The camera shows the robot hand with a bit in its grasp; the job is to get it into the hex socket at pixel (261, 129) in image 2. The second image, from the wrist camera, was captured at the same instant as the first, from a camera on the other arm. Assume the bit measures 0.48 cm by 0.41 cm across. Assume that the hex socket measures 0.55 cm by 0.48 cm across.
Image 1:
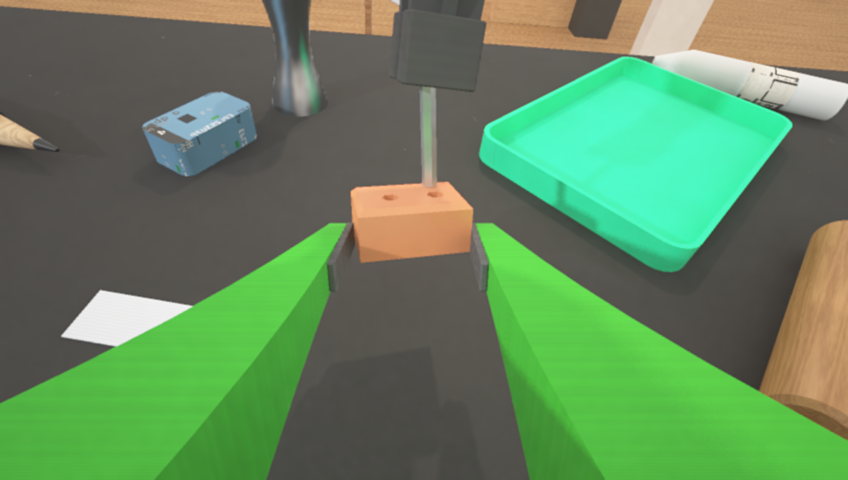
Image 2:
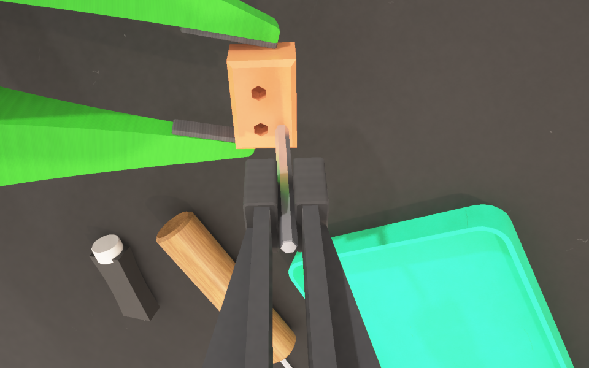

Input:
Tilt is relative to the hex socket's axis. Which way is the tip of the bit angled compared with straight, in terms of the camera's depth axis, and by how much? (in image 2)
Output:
Away from the camera, 2°

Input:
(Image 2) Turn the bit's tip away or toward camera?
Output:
toward

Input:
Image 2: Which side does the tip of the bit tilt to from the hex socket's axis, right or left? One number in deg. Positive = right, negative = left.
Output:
-1

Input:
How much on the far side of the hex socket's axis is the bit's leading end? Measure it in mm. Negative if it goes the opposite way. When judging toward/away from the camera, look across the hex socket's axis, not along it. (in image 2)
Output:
-0.3

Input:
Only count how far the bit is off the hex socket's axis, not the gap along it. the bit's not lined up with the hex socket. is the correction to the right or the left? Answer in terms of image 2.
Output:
to the left

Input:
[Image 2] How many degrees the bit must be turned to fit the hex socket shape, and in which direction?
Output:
23° counterclockwise

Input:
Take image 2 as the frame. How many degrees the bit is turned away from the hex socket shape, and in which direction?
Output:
23° clockwise
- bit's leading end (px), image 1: [429, 186]
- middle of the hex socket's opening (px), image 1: [435, 194]
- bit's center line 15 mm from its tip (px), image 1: [428, 140]
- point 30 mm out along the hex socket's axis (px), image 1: [438, 93]
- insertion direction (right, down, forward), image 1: [-0.02, 0.90, 0.43]
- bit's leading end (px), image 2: [281, 129]
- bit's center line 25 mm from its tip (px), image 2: [284, 169]
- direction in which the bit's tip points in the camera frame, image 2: [-0.04, -0.60, 0.80]
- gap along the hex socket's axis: 0.2 mm
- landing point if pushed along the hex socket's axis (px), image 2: [281, 129]
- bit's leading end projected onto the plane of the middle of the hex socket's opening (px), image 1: [429, 186]

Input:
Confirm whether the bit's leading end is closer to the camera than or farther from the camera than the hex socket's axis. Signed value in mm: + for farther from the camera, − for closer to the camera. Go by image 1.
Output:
+7.1

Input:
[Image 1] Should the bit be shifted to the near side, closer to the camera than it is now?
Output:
Yes
